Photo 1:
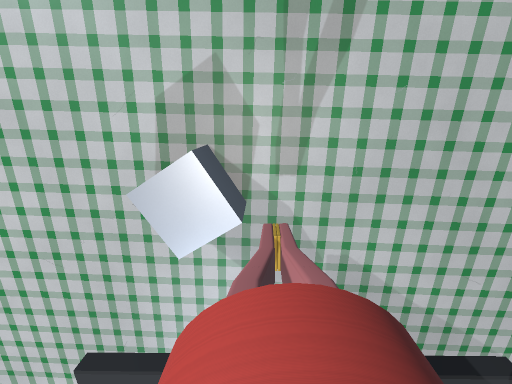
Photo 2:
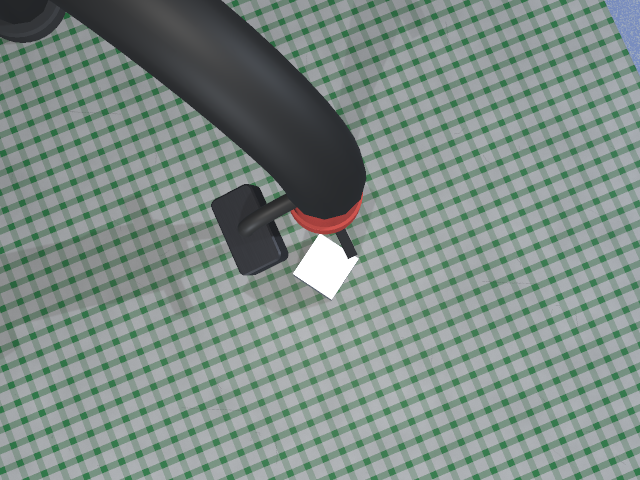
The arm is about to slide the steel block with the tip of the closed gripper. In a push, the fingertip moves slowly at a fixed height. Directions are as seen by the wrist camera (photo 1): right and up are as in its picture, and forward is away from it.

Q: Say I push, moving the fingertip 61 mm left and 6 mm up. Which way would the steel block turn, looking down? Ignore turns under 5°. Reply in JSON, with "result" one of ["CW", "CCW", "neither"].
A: {"result": "CW"}

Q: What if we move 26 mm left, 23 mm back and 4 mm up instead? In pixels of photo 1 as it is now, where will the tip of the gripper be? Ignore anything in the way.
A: (226, 241)

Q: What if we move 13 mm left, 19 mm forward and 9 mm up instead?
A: (254, 220)
